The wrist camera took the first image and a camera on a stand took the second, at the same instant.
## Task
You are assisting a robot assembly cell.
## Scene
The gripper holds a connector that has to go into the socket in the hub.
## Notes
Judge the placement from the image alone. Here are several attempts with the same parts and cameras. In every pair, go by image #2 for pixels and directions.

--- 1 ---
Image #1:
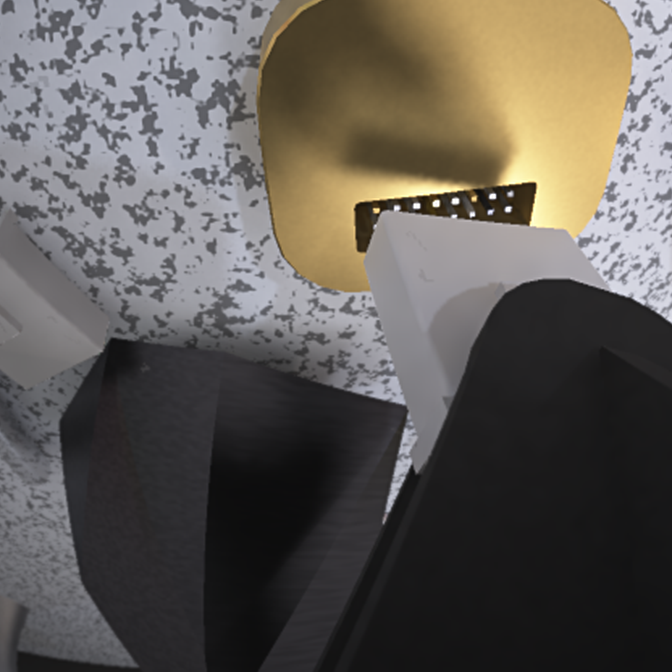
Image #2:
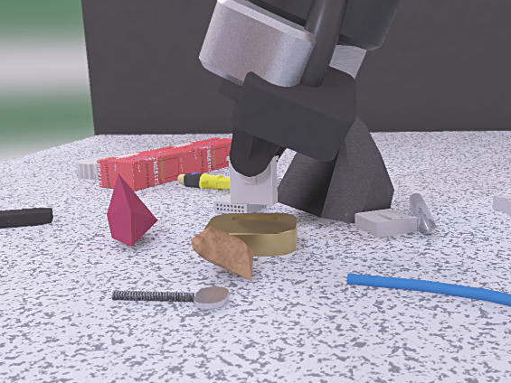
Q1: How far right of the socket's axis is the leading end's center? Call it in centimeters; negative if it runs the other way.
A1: -0.01
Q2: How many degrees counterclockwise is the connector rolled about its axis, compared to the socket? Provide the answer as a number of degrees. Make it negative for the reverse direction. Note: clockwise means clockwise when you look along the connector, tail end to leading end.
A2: -17.2
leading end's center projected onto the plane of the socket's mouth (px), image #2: (254, 219)
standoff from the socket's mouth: 0.84 cm

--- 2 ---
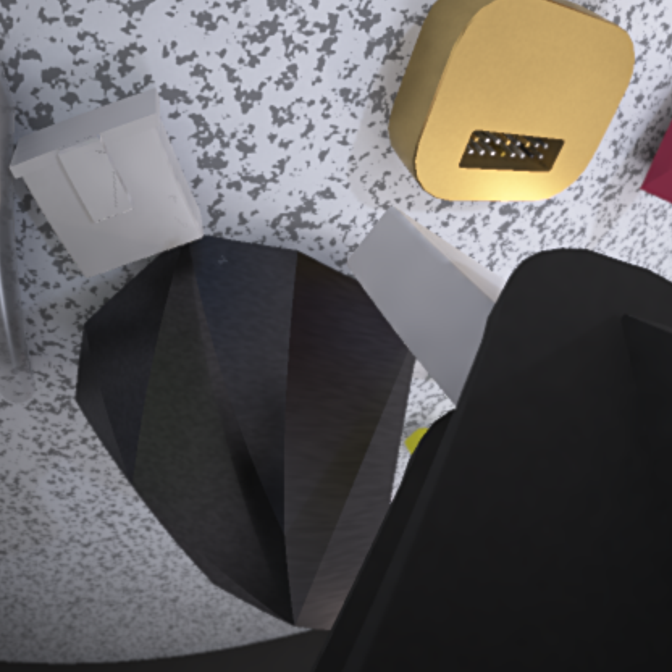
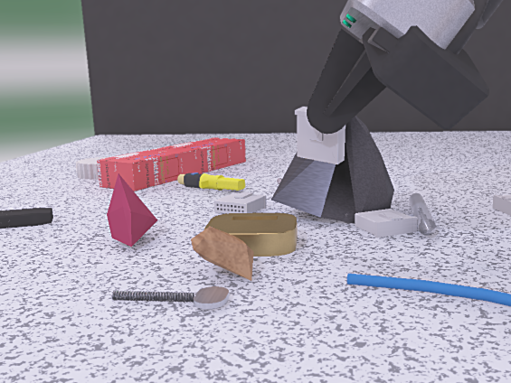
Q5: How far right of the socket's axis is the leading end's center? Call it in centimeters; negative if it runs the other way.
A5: 3.35
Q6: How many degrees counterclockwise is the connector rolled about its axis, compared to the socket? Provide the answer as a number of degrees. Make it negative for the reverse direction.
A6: -29.3
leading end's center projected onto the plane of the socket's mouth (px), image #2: (320, 217)
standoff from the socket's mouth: 3.02 cm

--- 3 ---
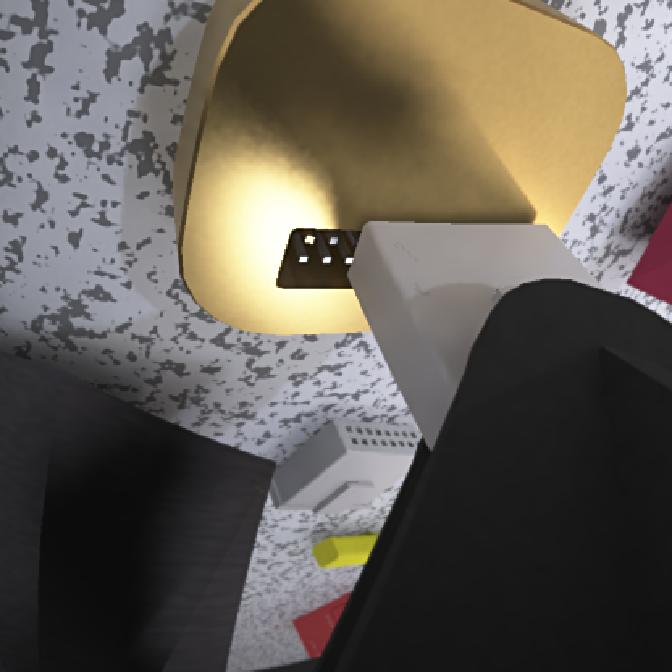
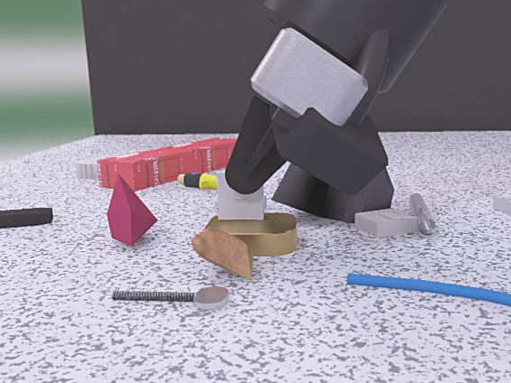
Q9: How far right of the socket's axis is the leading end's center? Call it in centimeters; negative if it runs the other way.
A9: -0.69
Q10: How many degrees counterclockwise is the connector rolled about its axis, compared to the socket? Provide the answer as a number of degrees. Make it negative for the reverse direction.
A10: 3.0
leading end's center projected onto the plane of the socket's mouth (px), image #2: (241, 219)
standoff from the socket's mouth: 0.05 cm

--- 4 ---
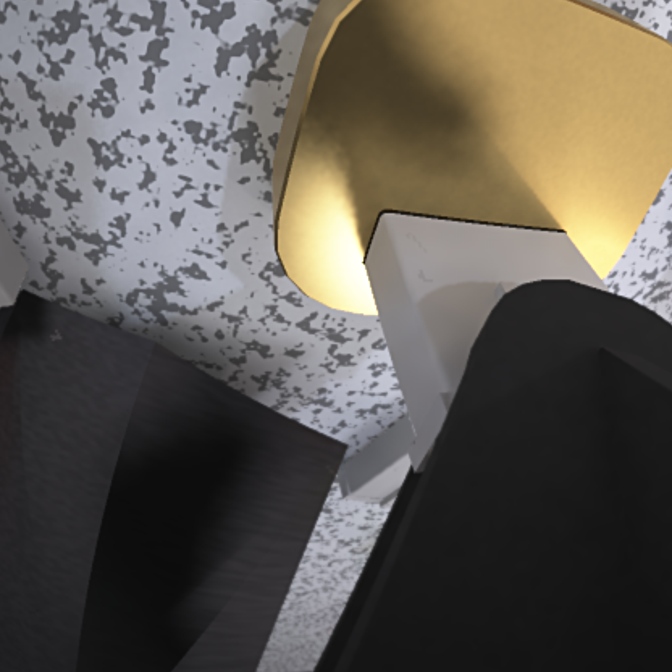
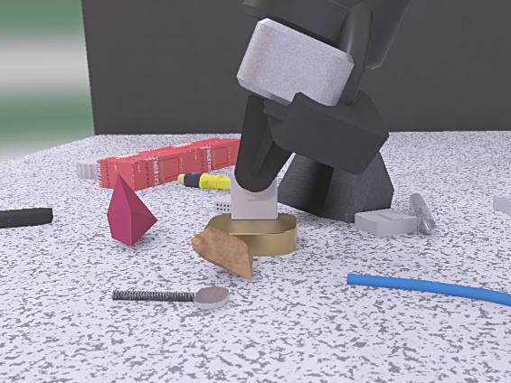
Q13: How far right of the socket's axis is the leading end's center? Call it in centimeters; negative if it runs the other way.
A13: 0.00
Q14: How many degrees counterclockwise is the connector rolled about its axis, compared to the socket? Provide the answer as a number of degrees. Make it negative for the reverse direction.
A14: 0.0
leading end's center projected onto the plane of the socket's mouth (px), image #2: (254, 218)
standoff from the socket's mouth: 0.02 cm
